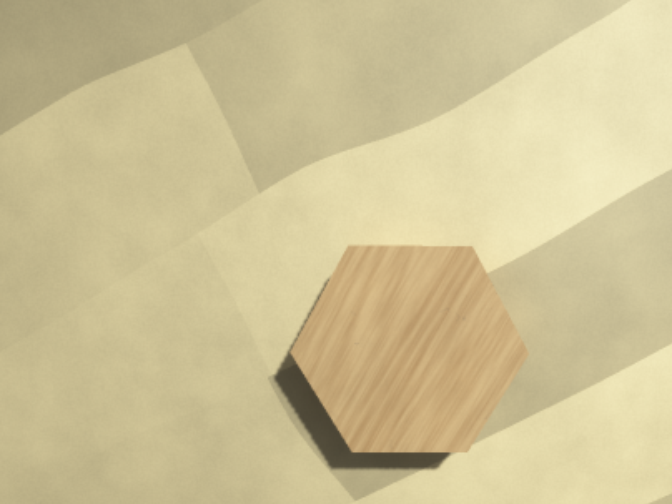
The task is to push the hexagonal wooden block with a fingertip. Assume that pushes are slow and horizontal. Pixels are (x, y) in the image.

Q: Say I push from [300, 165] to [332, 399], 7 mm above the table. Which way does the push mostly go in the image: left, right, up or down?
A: down

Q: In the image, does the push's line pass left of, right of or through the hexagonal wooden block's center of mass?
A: Left of it

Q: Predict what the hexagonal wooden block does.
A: It slides, and turns counterclockwise by about 30° (seen from above).
